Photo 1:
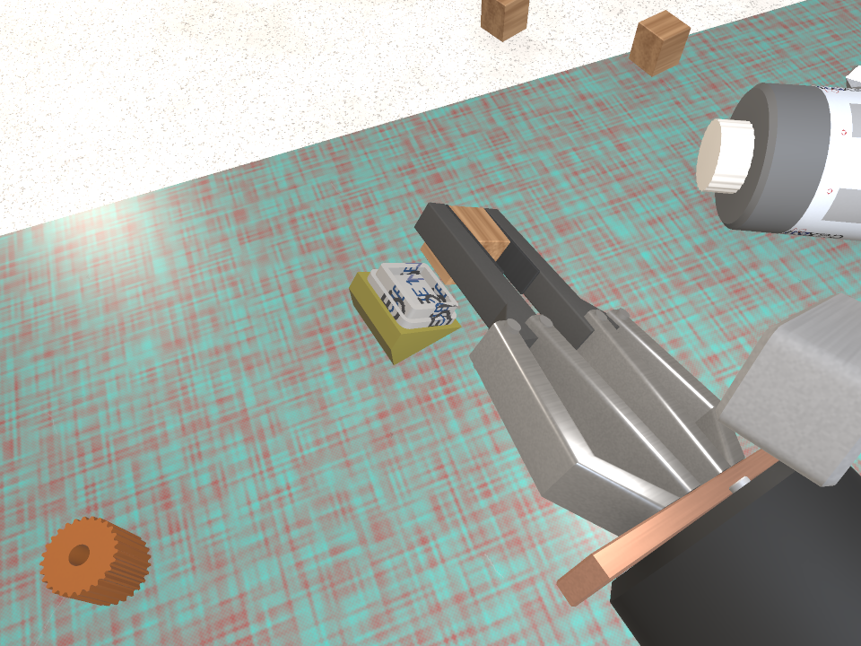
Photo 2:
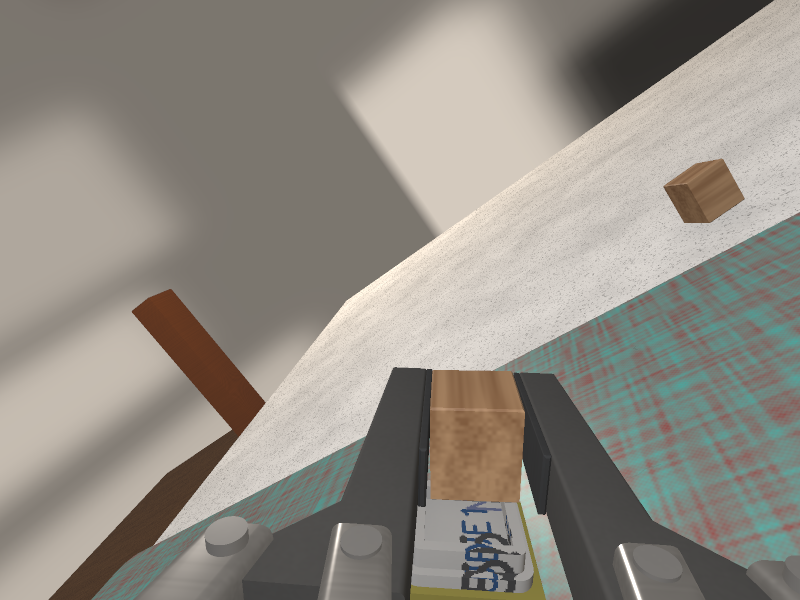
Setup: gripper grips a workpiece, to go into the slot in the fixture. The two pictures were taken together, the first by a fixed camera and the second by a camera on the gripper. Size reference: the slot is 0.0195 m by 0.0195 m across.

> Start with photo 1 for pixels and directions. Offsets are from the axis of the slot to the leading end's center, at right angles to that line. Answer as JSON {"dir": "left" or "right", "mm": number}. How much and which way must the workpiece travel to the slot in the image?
{"dir": "left", "mm": 5}

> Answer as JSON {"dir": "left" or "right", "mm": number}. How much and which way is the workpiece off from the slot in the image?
{"dir": "right", "mm": 5}

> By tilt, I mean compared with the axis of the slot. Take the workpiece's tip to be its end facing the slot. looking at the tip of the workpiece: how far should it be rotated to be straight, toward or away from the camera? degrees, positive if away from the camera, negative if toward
-3°

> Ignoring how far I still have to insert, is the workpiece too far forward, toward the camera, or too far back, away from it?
It's too far forward.

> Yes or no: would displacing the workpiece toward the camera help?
No
